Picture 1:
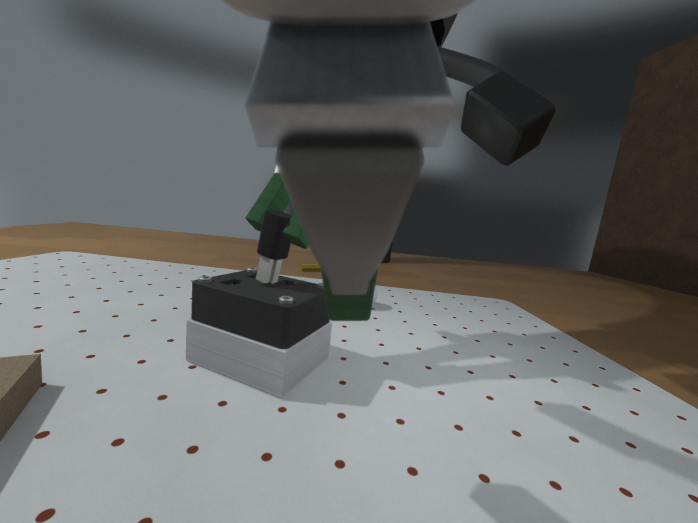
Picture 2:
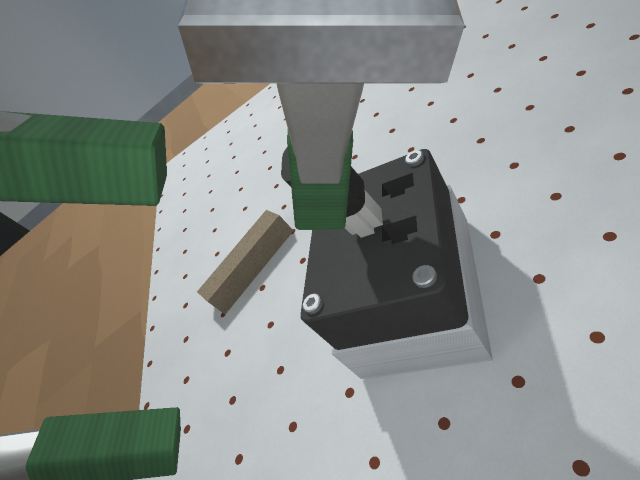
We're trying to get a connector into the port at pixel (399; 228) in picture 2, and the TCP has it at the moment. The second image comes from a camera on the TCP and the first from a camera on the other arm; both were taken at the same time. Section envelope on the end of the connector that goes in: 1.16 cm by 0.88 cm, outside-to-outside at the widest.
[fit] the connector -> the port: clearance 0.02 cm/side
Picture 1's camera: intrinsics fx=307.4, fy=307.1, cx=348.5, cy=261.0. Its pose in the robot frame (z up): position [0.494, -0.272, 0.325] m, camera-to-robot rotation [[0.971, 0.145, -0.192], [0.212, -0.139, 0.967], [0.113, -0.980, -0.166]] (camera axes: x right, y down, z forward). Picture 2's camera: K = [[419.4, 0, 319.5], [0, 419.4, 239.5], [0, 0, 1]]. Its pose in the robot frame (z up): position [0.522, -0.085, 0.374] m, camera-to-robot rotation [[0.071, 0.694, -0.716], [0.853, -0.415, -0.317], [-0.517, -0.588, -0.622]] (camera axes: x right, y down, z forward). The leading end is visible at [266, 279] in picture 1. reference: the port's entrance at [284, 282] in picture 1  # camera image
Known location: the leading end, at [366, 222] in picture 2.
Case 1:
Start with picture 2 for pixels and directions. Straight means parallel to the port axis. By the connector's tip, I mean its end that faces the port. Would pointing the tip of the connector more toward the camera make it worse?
No

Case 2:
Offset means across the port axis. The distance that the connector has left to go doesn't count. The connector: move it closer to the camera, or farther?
Closer

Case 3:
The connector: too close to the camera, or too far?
Too far

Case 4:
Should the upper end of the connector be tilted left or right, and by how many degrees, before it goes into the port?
Right, 5 degrees

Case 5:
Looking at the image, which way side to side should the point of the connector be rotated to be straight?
Left
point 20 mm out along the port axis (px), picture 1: [287, 249]
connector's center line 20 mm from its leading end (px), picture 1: [274, 246]
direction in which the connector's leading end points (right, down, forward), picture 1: [-0.26, 0.93, 0.25]
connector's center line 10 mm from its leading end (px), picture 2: [352, 207]
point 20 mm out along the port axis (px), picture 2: [372, 187]
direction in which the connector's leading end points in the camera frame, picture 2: [0.54, 0.44, 0.72]
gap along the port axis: 2.4 mm
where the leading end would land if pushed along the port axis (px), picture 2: [370, 226]
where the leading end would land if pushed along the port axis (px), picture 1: [266, 283]

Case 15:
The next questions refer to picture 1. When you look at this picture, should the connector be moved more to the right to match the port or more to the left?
right

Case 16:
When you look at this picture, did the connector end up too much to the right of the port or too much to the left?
left
